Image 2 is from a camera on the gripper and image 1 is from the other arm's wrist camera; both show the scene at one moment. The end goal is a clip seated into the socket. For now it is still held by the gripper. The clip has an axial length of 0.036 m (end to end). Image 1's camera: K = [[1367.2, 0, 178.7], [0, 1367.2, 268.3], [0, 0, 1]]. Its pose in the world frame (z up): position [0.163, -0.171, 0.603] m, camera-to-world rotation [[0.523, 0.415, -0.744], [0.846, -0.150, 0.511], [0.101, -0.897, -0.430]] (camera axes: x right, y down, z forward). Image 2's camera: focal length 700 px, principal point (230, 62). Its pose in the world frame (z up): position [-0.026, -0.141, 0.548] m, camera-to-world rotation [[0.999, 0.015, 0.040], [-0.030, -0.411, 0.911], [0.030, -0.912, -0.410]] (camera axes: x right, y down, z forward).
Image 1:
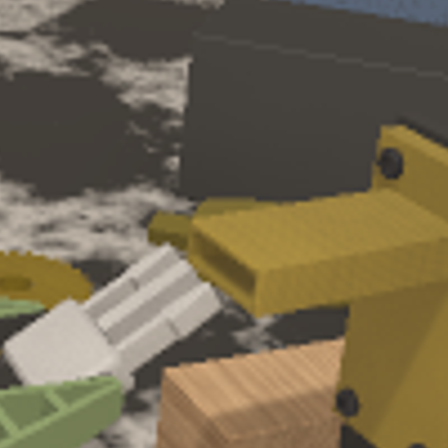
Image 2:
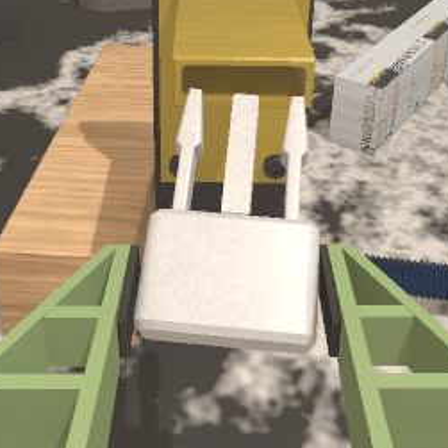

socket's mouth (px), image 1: (221, 267)
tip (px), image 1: (195, 274)
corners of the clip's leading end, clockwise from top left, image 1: (167, 242), (210, 285), (223, 307), (180, 263)
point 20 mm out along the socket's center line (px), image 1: (127, 284)
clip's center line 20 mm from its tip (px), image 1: (104, 338)
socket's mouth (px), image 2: (243, 83)
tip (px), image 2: (246, 101)
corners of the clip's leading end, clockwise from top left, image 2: (189, 88), (304, 96), (302, 114), (191, 106)
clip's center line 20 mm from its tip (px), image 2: (235, 222)
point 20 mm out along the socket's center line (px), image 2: (250, 146)
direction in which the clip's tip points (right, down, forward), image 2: [0.10, -0.84, 0.53]
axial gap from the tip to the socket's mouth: 6.0 mm
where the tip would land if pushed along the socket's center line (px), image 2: (244, 85)
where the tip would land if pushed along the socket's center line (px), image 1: (222, 269)
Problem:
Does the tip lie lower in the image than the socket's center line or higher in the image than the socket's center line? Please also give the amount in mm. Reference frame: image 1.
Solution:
0.3 mm lower
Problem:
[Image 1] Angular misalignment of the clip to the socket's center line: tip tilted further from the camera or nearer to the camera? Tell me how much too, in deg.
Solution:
24° nearer
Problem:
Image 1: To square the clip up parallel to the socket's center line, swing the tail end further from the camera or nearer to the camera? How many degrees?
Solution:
24° nearer
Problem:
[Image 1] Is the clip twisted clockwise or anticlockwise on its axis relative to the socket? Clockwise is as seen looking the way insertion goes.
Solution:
anticlockwise
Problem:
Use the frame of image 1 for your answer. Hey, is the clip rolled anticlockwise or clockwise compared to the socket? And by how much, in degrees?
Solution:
2° anticlockwise
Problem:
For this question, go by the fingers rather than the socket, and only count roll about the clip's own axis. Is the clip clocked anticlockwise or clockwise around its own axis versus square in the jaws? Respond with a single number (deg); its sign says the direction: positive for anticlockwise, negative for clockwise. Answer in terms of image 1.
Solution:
1
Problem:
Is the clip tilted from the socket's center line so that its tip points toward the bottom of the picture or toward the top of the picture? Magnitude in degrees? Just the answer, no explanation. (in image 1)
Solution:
25° up
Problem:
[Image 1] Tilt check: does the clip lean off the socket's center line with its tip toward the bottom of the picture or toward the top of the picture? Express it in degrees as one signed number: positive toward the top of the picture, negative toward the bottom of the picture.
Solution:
25
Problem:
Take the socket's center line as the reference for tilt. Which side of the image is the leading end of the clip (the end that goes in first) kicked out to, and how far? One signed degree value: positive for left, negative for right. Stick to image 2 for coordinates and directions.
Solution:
-10°
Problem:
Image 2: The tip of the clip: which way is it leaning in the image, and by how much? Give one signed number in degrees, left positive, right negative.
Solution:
-10°
